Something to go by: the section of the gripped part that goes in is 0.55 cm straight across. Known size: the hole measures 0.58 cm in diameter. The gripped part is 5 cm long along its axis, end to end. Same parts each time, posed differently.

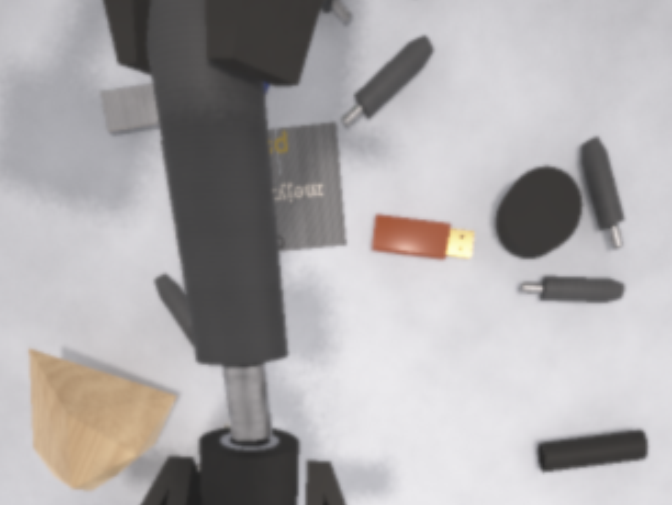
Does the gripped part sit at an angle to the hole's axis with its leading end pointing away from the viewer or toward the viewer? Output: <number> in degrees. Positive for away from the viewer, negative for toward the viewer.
-3
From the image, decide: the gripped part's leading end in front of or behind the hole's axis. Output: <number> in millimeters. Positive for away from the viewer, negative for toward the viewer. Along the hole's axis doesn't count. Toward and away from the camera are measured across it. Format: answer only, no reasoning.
-3.7

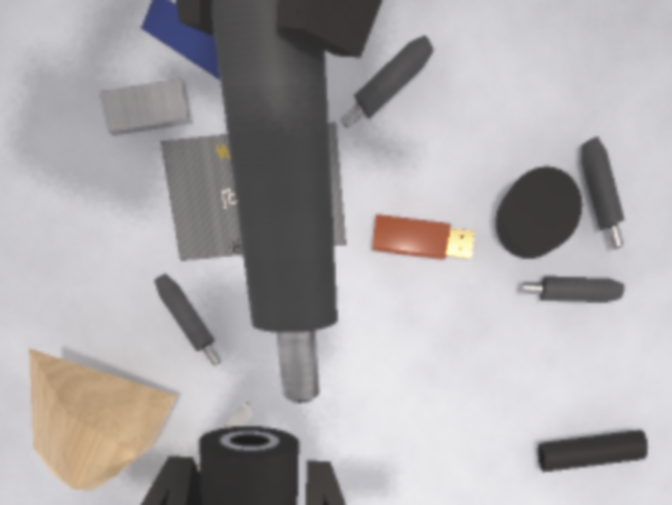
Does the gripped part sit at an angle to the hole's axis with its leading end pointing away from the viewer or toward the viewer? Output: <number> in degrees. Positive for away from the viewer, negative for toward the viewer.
6
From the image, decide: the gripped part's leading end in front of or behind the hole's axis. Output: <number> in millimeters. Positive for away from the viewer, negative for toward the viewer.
3.4

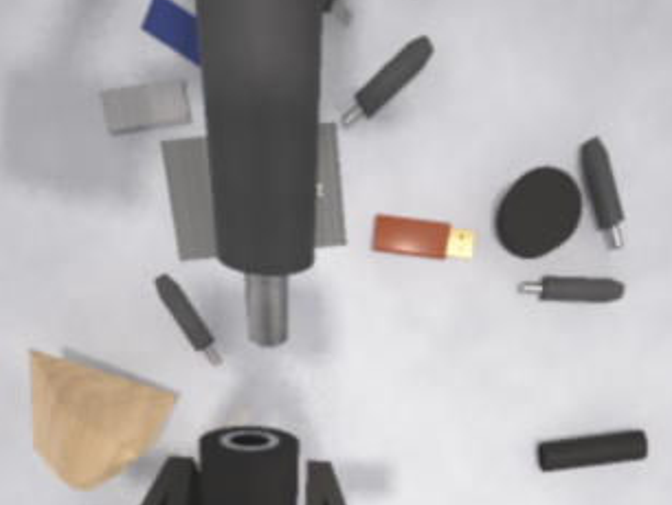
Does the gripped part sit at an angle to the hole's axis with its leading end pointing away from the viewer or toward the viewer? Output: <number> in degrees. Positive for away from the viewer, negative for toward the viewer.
18
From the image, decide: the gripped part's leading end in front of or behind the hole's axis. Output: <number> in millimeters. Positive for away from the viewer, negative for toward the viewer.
0.6

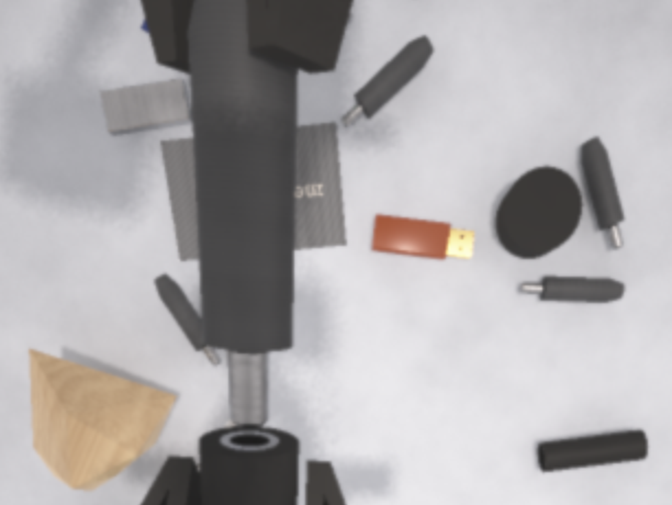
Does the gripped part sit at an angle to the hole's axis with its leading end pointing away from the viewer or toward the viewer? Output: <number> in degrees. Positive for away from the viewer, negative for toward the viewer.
0
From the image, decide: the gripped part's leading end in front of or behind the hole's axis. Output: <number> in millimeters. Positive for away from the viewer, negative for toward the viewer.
-0.1
